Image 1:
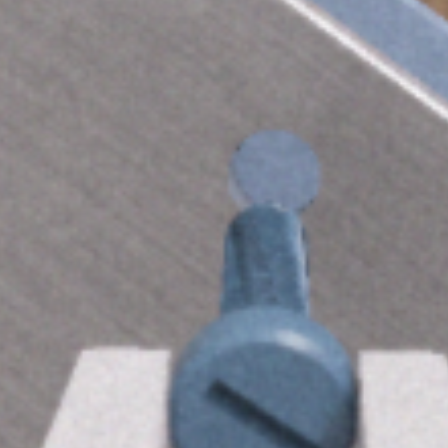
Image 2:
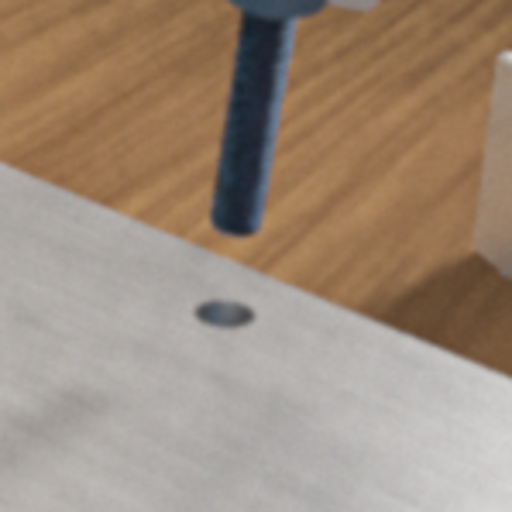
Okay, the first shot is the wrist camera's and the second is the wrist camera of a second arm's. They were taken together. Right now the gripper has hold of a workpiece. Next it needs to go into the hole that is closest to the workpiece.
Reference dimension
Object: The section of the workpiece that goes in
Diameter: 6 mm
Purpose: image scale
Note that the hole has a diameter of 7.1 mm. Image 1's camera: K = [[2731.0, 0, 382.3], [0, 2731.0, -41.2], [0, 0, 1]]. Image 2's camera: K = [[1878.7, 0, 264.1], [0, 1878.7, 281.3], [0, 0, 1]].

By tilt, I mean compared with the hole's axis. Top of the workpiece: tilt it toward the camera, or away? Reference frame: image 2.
Away

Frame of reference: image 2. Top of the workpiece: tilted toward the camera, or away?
Toward

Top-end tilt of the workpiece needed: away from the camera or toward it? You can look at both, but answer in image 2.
The top end needs tilting 10° away from the camera.

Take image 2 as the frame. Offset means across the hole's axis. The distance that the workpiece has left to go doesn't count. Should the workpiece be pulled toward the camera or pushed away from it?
pushed

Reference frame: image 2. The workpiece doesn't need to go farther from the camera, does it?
Yes, it does.

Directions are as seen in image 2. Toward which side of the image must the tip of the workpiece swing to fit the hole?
Right
